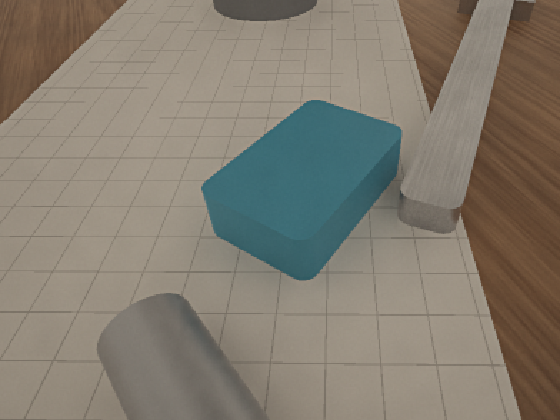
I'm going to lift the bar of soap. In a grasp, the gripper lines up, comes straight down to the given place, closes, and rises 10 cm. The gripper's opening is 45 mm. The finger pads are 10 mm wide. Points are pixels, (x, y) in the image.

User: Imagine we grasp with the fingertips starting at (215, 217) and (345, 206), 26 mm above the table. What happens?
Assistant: The fingers miss it, and close on air.
